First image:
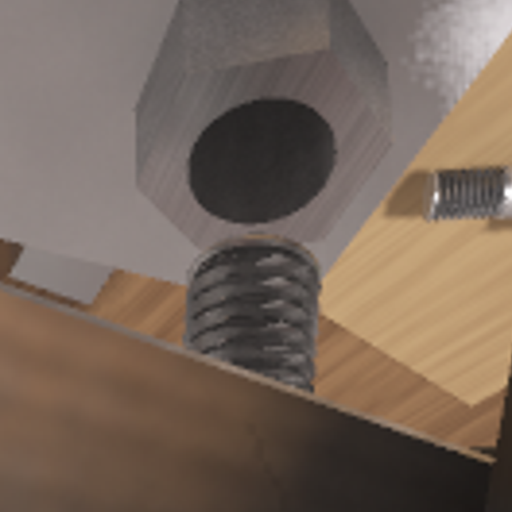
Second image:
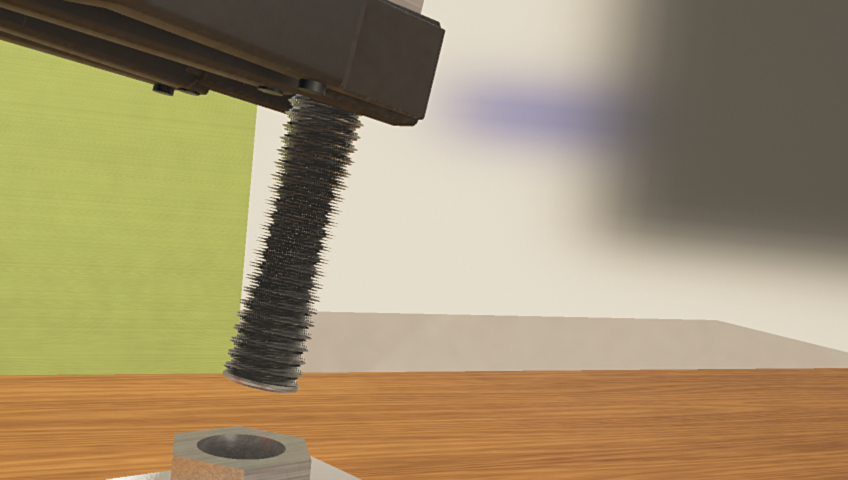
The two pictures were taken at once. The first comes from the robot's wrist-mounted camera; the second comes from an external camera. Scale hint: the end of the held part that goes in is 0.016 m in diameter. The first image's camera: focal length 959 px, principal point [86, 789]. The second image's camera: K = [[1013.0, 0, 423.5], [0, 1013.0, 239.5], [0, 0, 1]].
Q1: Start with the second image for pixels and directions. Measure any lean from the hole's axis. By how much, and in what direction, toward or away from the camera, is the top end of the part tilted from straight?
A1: 4° away from the camera
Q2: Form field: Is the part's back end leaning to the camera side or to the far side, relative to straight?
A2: The back end leans 4° to the far side.
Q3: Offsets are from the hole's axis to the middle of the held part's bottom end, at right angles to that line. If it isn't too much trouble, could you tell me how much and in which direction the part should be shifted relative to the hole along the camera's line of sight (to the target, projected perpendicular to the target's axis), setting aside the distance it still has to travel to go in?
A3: 2.2 mm toward the camera
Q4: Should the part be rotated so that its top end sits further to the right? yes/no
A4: no
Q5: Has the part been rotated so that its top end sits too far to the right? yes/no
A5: yes
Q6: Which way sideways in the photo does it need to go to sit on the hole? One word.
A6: left
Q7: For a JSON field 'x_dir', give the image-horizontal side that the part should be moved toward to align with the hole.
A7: left
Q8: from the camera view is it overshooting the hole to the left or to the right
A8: to the right
